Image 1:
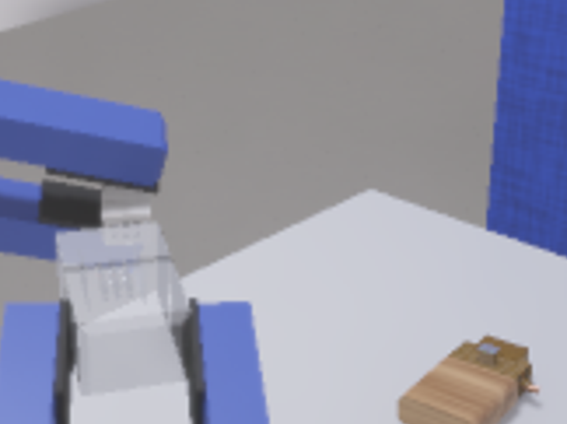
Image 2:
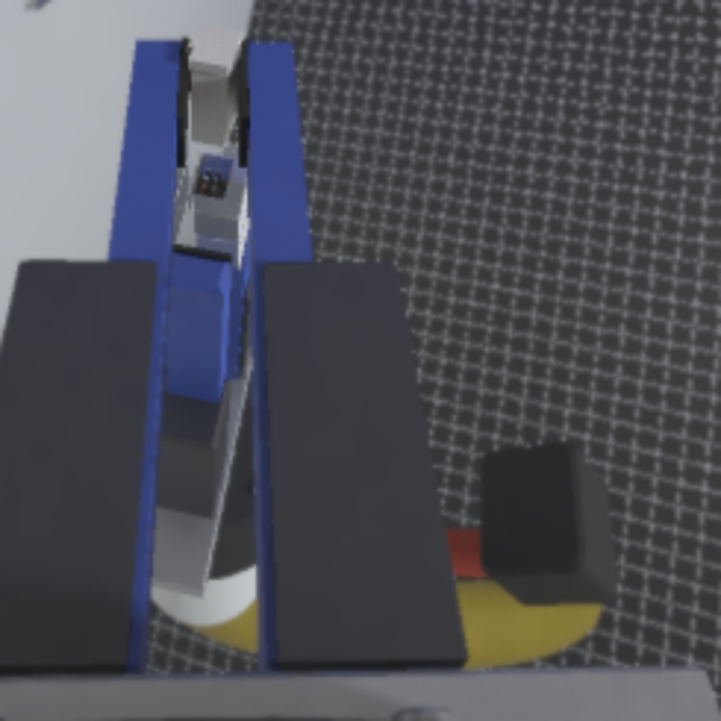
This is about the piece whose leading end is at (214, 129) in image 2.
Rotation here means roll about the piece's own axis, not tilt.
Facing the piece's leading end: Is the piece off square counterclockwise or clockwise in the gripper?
counterclockwise
